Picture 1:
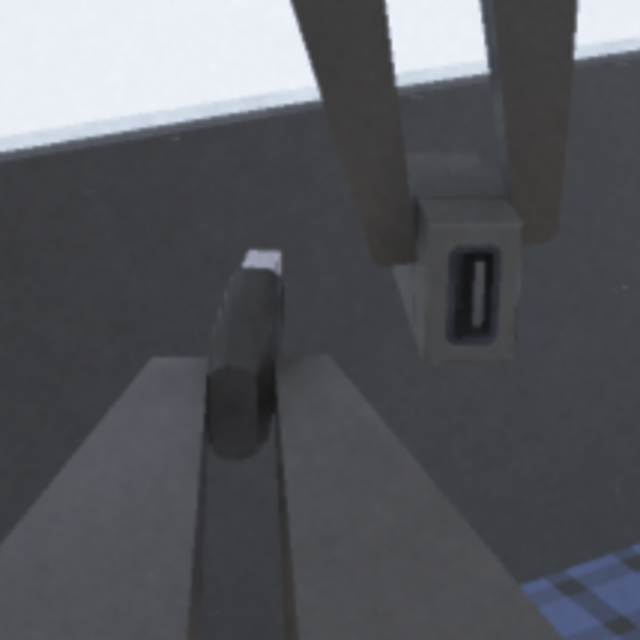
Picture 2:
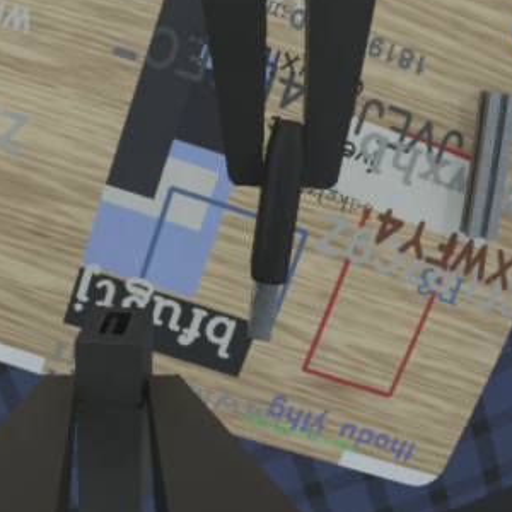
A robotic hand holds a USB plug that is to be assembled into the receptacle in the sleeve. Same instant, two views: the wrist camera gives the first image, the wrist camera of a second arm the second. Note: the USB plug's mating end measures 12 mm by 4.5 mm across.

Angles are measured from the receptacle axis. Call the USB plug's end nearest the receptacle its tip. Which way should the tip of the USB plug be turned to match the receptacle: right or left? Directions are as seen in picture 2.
Right
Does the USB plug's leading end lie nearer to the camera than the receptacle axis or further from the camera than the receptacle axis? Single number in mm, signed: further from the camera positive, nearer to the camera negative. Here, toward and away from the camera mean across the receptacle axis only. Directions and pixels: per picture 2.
-3
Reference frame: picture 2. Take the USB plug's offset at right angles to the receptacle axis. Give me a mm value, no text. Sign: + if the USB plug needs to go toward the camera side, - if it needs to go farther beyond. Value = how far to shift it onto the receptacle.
-3
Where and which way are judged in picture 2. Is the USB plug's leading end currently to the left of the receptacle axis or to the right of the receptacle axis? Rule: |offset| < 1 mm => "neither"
right
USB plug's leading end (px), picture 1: (264, 291)
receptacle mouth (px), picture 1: (473, 295)
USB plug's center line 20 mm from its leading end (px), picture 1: (250, 343)
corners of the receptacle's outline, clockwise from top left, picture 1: (456, 252), (494, 252), (489, 338), (452, 338)
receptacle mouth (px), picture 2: (115, 323)
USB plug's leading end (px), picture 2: (258, 329)
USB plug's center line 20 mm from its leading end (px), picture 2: (273, 233)
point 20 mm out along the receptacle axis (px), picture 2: (115, 228)
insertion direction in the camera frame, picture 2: [0.01, 0.95, 0.30]
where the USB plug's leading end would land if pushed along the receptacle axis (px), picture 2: (258, 331)
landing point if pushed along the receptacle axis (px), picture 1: (264, 290)
